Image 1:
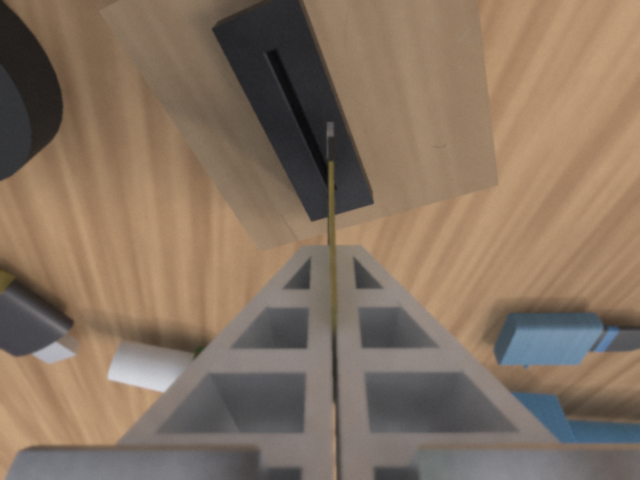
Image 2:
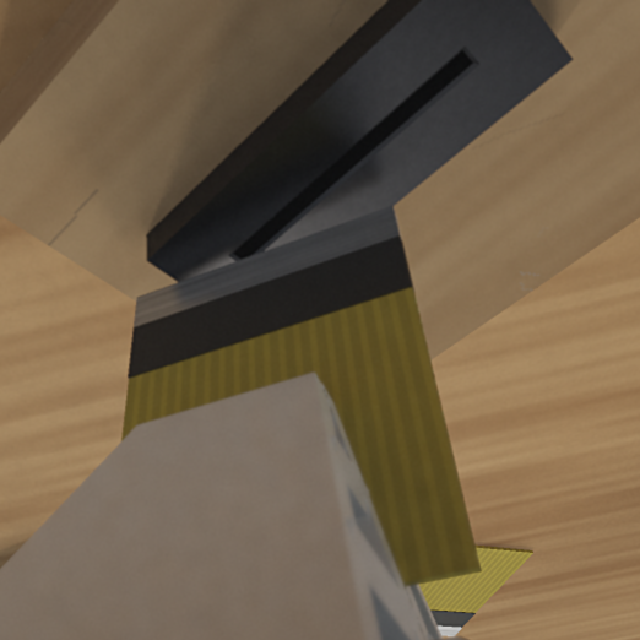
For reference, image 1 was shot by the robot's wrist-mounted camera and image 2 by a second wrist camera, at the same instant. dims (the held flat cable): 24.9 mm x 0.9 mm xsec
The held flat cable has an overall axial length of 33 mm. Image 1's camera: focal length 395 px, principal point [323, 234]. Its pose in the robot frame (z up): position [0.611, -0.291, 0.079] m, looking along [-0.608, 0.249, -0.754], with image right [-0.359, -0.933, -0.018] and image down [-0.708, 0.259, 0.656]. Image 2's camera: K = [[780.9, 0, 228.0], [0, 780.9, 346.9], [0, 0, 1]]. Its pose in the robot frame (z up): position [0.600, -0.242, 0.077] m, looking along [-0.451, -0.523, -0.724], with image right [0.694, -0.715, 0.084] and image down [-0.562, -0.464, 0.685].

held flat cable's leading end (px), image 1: [330, 185]
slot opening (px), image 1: [304, 129]
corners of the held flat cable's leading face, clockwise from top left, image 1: [327, 122], [333, 122], [332, 233], [327, 233]
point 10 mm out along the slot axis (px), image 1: [301, 161]
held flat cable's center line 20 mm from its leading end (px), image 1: [331, 276]
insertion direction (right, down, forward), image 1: [0.02, -0.66, 0.75]
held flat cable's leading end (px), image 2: [259, 257]
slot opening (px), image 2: [344, 167]
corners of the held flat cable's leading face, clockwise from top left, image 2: [138, 296], [391, 205], [394, 213], [143, 303]
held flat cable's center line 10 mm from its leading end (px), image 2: [263, 337]
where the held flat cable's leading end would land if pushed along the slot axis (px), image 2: [258, 247]
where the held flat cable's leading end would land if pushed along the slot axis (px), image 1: [330, 180]

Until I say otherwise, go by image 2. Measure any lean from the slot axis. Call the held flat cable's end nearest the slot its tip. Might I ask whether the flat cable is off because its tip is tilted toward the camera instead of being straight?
Yes

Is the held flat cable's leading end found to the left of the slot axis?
yes

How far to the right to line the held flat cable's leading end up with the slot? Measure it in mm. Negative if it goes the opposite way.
9

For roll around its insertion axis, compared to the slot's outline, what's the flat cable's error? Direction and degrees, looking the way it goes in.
Clockwise 20°

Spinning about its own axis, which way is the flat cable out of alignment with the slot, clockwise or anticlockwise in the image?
It's out clockwise.

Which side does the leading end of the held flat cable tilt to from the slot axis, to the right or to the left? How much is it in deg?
6 degrees right

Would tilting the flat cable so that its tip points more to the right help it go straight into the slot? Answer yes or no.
no

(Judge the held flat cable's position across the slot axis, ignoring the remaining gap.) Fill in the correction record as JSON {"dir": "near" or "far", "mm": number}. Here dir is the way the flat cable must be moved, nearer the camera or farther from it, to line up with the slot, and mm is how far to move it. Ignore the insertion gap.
{"dir": "near", "mm": 6}

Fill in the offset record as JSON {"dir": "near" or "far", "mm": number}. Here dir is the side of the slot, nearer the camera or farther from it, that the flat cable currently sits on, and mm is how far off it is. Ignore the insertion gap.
{"dir": "far", "mm": 6}

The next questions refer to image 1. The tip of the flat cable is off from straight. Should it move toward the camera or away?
away

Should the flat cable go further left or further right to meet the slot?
left

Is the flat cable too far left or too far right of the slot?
right
